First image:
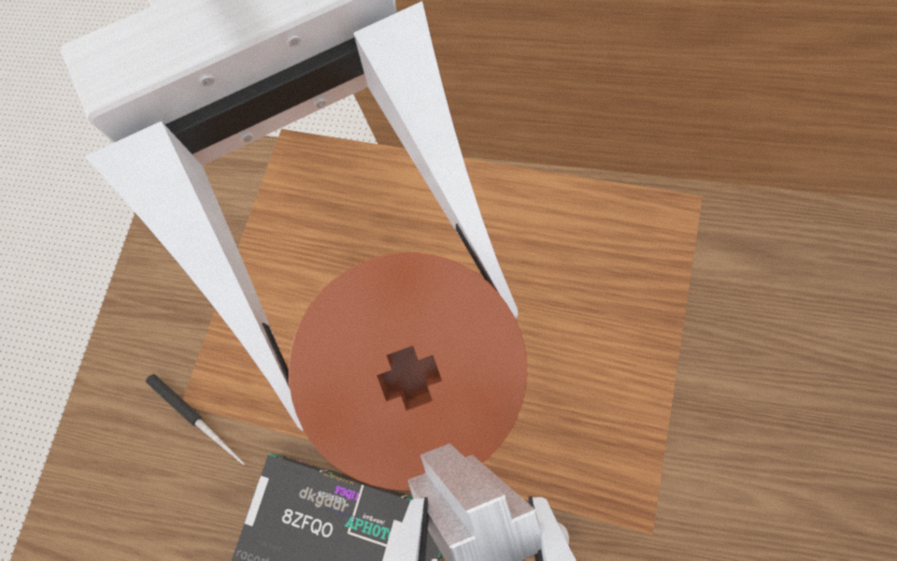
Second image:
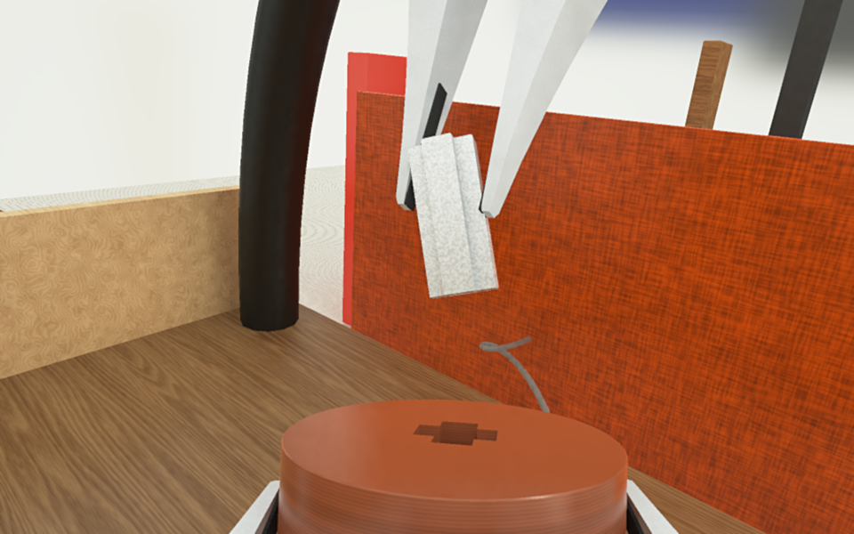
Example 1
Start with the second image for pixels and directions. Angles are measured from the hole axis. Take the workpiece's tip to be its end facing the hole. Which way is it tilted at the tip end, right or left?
right

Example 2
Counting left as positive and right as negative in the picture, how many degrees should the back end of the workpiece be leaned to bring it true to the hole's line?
-10°

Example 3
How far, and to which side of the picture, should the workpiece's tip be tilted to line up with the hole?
10° to the left

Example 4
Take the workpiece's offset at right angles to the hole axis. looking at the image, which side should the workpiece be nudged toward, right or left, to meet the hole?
left

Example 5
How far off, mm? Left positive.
-1.1 mm

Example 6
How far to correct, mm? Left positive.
1.1 mm

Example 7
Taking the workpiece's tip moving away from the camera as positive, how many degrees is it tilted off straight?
-2°

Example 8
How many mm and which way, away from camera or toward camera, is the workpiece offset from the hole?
22.7 mm away from the camera.

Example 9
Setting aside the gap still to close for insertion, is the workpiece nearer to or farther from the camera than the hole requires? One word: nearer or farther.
farther

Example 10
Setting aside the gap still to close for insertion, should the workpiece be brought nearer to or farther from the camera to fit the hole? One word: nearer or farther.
nearer
